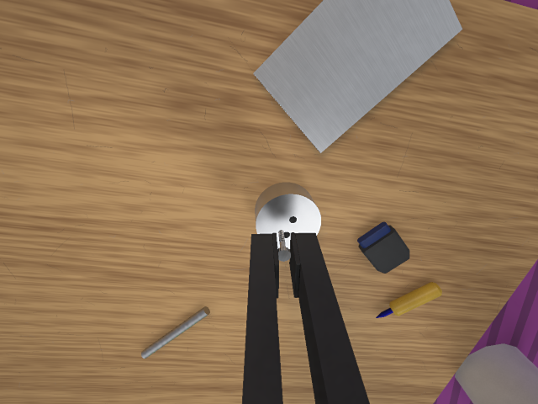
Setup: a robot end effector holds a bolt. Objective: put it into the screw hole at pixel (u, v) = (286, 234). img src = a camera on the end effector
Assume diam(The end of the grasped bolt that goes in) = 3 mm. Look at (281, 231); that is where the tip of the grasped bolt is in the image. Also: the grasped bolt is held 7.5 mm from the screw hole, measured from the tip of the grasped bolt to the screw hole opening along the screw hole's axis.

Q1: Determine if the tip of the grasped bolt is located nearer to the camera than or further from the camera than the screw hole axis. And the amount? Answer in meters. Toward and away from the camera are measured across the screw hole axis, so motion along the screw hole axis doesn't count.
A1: 0.0077 m nearer
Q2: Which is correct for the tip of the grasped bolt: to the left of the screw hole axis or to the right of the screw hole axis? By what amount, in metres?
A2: 0.0025 m left
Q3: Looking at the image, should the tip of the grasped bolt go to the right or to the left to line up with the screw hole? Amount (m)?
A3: 0.0025 m right
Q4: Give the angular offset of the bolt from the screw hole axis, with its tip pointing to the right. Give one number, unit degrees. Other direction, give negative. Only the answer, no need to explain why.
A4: 4
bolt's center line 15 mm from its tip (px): (283, 249)
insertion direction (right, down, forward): [-0.08, -0.42, 0.90]
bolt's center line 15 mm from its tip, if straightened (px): (284, 247)
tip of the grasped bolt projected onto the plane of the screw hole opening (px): (279, 225)
